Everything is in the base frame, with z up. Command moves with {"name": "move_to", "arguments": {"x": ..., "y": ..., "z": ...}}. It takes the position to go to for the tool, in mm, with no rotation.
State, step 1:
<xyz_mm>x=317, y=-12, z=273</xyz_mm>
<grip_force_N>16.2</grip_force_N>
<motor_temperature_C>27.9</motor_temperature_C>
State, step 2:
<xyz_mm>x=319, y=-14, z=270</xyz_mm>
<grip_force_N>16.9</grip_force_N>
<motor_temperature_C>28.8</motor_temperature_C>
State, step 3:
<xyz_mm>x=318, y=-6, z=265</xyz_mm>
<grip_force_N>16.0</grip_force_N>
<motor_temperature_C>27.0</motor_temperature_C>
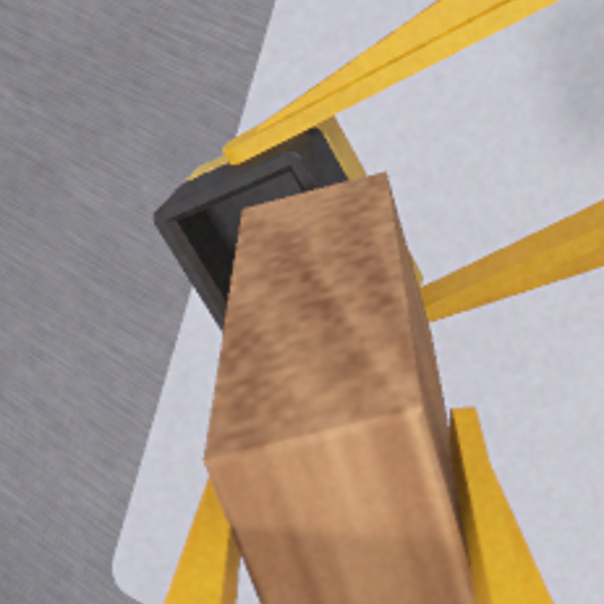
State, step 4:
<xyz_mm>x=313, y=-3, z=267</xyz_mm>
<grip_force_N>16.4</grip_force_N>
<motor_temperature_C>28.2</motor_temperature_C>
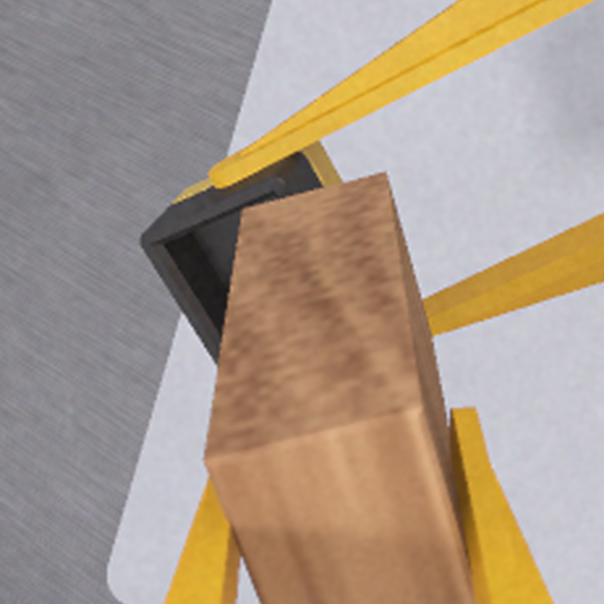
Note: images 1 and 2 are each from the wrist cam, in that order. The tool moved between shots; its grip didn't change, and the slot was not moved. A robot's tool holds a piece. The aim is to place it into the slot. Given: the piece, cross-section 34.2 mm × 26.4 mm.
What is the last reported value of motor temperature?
28.2 C
